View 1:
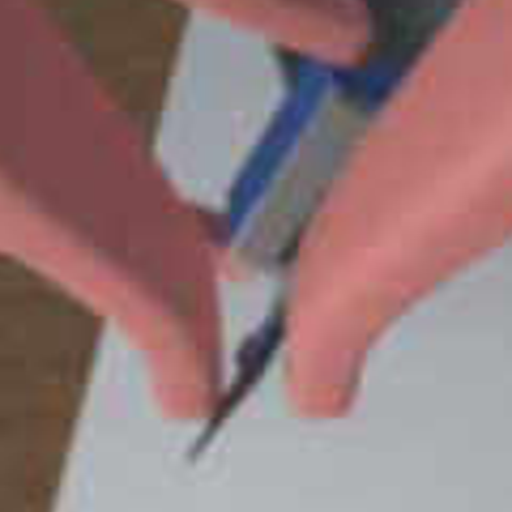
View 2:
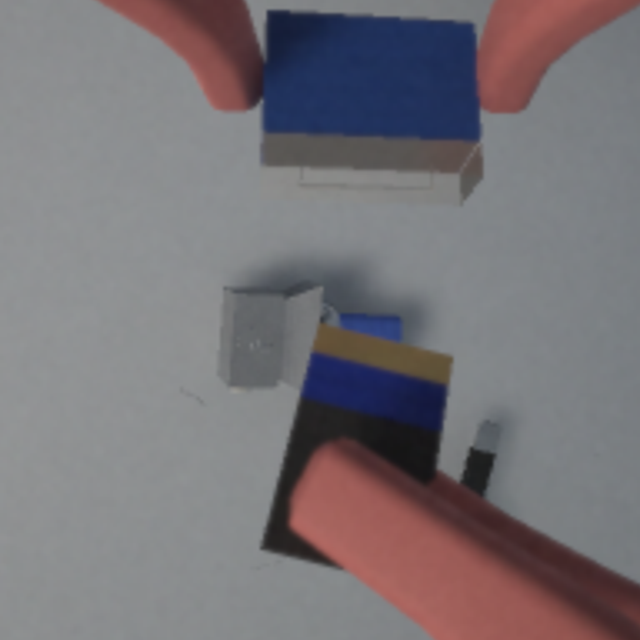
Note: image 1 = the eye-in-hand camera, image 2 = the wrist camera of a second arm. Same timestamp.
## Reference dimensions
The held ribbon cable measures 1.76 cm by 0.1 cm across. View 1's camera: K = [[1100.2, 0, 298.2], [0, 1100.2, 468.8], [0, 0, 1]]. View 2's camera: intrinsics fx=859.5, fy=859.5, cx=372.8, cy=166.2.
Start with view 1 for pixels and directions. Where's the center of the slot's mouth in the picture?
(318, 212)

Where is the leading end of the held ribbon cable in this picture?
(305, 277)

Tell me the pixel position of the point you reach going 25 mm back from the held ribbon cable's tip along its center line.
(229, 409)

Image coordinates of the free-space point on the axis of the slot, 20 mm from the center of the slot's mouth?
(326, 293)

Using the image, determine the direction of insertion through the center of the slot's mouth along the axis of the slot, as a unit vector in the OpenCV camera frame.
[-0.04, -0.68, 0.73]

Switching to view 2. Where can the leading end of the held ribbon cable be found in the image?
(385, 341)

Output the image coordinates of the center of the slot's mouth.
(367, 188)

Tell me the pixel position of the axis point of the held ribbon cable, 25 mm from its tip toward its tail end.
(344, 544)

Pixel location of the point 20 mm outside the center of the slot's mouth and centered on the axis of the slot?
(368, 331)

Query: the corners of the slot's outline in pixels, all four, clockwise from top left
(300, 183), (434, 188), (431, 192), (300, 188)

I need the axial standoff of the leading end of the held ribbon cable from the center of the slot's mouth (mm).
22 mm

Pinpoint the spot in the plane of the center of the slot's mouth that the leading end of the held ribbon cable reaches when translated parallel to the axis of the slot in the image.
(383, 178)

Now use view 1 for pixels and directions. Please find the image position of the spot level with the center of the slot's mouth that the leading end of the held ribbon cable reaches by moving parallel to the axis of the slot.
(298, 189)

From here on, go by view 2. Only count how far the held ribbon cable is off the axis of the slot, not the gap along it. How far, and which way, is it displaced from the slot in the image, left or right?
2 mm right

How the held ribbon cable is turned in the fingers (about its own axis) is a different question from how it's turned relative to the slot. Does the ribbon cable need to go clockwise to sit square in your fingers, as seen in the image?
No

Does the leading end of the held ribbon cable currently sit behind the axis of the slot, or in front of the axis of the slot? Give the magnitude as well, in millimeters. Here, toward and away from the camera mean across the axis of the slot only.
In front, 4 mm

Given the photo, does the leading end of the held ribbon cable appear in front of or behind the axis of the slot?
In front

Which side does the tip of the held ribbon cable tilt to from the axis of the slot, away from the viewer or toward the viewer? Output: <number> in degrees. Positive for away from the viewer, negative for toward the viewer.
19

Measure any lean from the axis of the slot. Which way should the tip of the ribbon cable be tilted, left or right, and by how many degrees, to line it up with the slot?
Left, 11 degrees

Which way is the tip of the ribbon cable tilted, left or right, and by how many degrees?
Right, 11 degrees
